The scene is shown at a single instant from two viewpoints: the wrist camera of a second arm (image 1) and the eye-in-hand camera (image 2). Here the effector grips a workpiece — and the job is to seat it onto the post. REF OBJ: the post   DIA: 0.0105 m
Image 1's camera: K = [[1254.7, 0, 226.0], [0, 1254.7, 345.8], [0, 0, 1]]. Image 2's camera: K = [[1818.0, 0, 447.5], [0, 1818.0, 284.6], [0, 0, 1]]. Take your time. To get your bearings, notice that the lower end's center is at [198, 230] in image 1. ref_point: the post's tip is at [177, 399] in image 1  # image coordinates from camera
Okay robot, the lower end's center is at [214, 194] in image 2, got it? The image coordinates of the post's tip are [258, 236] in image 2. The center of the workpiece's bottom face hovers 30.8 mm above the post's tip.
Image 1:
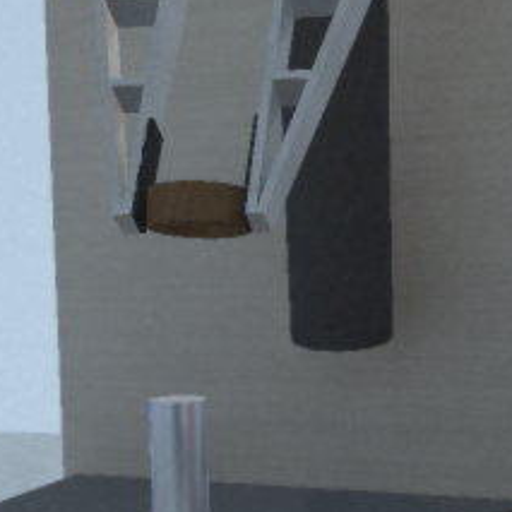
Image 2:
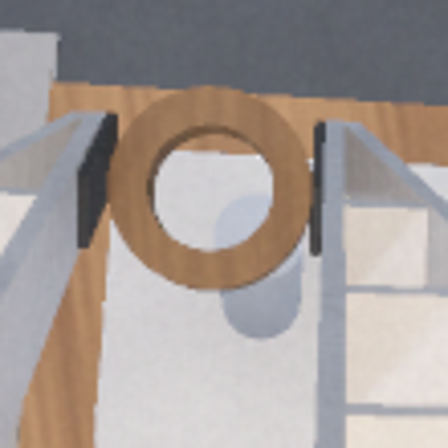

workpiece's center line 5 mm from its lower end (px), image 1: [199, 203]
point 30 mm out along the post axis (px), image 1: [172, 235]
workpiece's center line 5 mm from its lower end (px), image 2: [211, 189]
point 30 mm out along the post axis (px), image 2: [256, 162]
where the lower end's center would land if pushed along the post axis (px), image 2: [223, 267]
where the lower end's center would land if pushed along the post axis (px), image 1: [203, 396]
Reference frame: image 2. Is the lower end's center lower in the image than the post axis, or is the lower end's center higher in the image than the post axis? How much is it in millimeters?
lower, 4 mm
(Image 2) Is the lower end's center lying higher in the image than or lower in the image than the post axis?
lower
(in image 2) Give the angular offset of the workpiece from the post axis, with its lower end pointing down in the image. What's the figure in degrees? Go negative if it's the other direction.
-10.1
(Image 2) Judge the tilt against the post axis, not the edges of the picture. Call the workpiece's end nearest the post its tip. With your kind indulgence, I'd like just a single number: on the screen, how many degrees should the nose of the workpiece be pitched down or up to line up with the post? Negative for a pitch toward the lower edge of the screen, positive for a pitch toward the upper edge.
-10.1°
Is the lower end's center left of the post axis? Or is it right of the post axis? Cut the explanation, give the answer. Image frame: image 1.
right
